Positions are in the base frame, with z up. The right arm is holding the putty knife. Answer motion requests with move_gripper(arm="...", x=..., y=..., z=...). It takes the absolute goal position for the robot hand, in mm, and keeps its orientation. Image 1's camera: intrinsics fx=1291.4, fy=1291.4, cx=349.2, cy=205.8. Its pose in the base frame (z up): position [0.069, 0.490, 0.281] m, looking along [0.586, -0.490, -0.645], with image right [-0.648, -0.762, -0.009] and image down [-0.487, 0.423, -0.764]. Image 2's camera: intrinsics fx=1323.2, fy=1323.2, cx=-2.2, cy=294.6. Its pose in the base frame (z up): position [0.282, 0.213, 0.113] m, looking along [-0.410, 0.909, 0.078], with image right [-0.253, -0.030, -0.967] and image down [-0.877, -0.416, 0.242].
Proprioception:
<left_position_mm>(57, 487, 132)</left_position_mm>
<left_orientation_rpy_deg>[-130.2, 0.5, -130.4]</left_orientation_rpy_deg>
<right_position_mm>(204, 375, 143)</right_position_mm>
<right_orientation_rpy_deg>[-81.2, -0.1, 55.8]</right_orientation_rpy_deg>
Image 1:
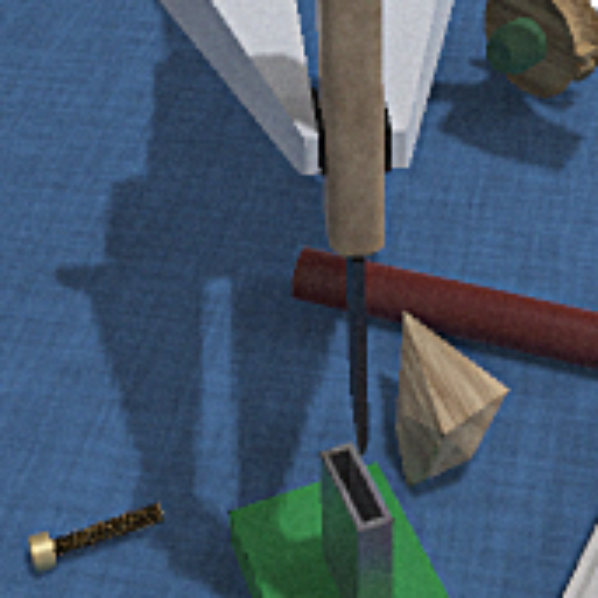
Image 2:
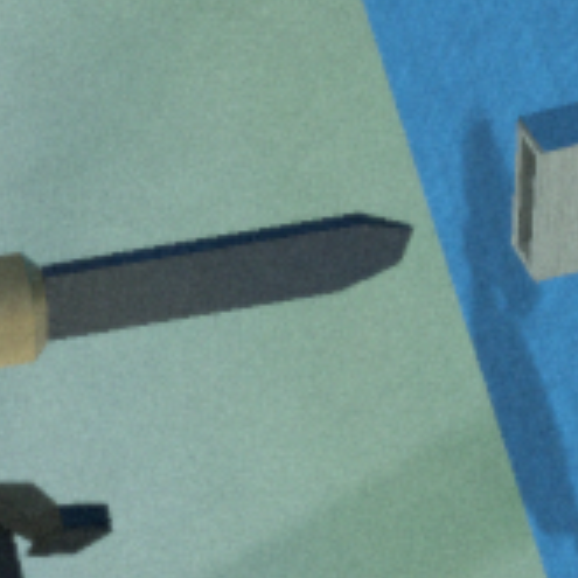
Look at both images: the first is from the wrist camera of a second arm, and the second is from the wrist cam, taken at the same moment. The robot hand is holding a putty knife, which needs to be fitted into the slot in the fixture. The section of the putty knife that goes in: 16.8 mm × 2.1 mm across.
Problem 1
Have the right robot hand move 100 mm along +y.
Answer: move_gripper(arm="right", x=204, y=475, z=143)
